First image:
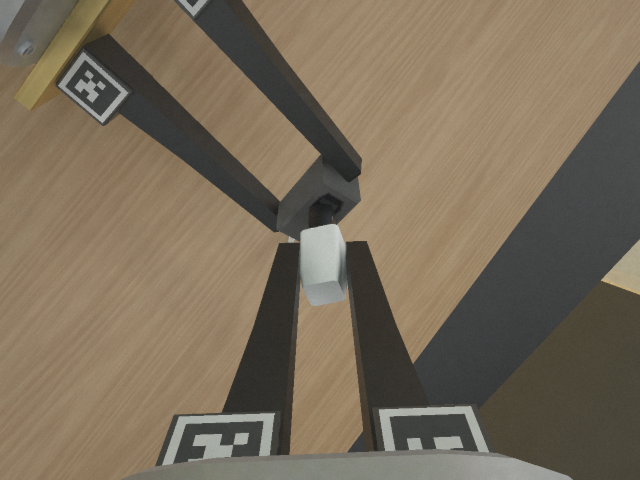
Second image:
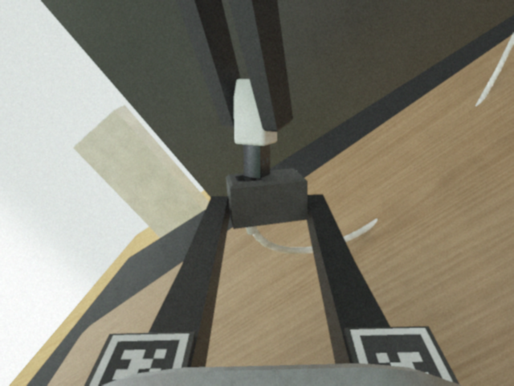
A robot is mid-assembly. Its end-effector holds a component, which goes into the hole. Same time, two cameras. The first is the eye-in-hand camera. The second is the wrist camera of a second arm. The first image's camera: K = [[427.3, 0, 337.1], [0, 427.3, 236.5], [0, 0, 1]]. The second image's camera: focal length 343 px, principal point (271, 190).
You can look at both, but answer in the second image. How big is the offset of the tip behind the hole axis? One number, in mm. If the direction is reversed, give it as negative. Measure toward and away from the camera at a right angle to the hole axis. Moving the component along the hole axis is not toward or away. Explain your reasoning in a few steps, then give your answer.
The second image: tip at (256, 175), hole at (247, 177)
The first image: tip at (322, 212), hole at (328, 205)
Let g be the gap along the axis, d the offset away from the second image's camera, and s the offset to the right in the second image
s ≈ 3.1 mm
In the second image it looks 0.6 mm out along the axis: 0.96 g + 0.28 d = 0.6
In the first image it looks -2.0 mm across the axis (right is positive): 0.68 d - 0.73 s = -2.0
Solving: g = 0.5 mm, d = 0.4 mm
Answer: +0.4
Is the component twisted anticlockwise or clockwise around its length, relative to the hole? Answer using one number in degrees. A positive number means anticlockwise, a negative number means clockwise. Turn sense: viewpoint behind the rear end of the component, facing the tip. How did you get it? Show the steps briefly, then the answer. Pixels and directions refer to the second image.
Across its tip, its midline runs from (247, 174) to (265, 176)
Matched to the hole, that would run from (246, 176) to (266, 175)
So it's rolled about 37° clockwise
Answer: -37
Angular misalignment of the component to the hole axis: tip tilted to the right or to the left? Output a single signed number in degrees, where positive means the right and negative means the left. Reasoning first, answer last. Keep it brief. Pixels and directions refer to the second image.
Tip at (256, 175)
20 mm back along its center line: (256, 119)
If it were straight, that would be at (253, 120)
The difference has a component of 3.2 px to the right
At about 2.88 px/mm, that's 3.2 / 2.88 = 1.1 mm
Its rear end leans asin(1.1 / 20) = 3° that way, so its tip points to the left
Answer: -3
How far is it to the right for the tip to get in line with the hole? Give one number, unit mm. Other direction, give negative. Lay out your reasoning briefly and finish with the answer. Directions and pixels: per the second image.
Tip at (256, 175), hole at (247, 177)
Gap along the axis ≈ 0.5 mm
Pushed straight in, it lands at (256, 177)
Its miss has a component of 8.5 px to the right
Scale that way ≈ 2.75 px/mm
Offset = 8.5 / 2.75 = 3.1 mm
Answer: -3.1
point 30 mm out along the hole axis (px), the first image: (331, 272)
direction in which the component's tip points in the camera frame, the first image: [-0.03, -0.73, 0.68]
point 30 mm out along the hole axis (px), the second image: (242, 92)
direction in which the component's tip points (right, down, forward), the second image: [-0.01, 0.96, 0.27]
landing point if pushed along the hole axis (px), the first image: (322, 211)
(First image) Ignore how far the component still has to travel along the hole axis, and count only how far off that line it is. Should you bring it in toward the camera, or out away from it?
In toward the camera
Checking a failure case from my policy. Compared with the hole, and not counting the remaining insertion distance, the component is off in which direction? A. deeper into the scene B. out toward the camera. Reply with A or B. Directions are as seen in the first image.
A
